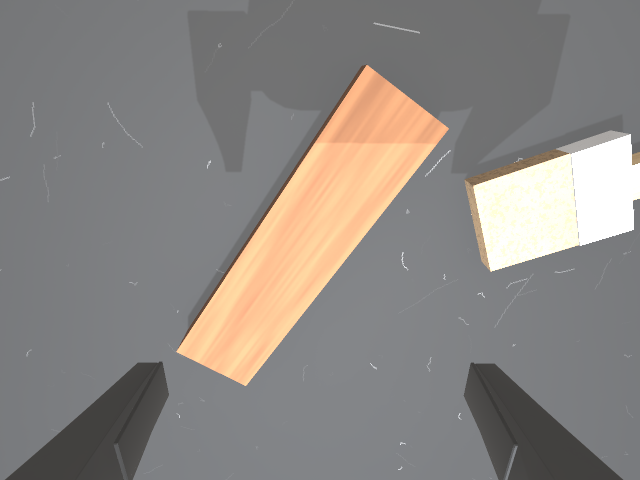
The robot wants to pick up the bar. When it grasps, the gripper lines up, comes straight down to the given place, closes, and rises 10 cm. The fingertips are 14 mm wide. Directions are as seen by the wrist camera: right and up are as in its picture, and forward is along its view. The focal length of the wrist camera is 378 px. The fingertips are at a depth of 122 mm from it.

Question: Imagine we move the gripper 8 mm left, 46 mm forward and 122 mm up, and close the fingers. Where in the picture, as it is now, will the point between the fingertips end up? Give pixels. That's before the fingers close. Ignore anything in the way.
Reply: [298, 65]

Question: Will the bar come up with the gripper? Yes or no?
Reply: No
